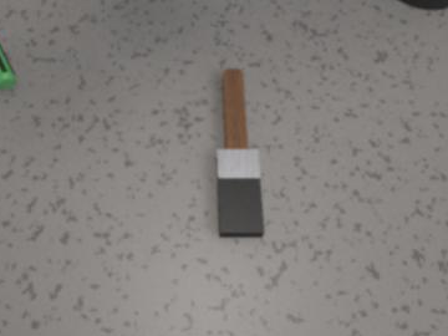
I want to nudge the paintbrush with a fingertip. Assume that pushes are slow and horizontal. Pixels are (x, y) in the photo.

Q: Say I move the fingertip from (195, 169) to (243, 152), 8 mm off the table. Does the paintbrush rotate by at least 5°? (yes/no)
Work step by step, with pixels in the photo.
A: In the photo, it goes mostly right.
The center of mass is at (237, 156).
The push's line passes through the center of mass.
Pushing right, through the center of mass, slides it with almost no turn.
Answer: no
